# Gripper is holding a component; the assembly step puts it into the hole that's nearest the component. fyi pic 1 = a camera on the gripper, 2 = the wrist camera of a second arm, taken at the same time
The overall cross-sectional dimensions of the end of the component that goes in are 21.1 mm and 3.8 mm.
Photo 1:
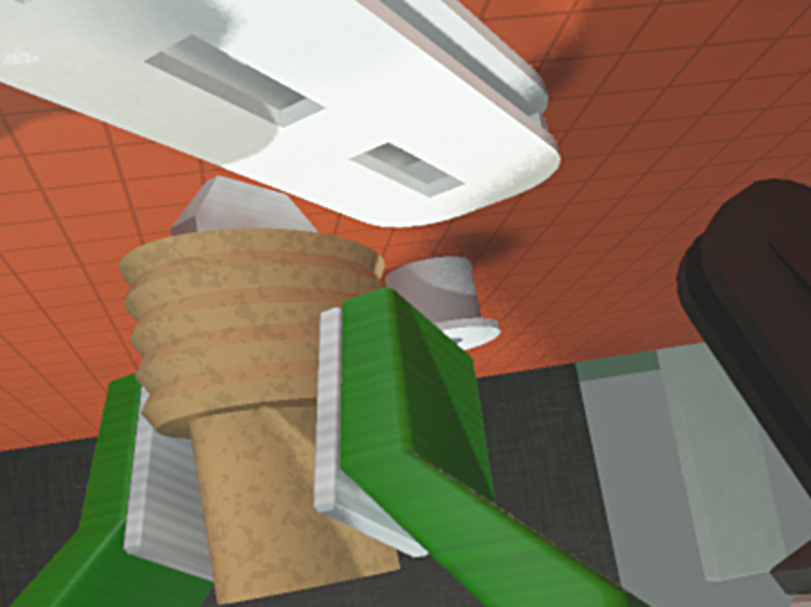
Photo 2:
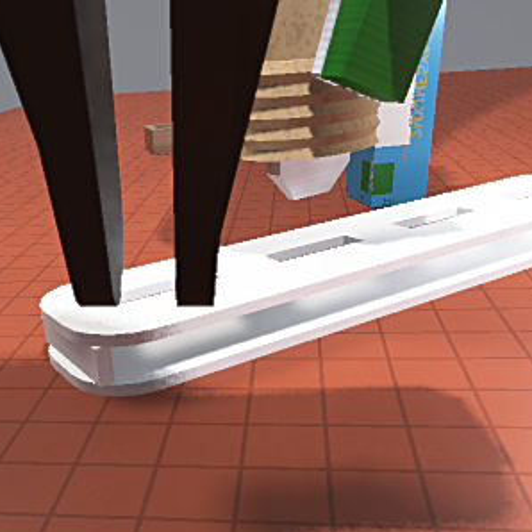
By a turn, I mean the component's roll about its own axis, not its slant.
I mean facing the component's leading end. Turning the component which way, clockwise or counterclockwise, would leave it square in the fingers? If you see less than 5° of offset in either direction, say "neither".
Counterclockwise
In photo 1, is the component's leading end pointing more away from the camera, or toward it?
Away
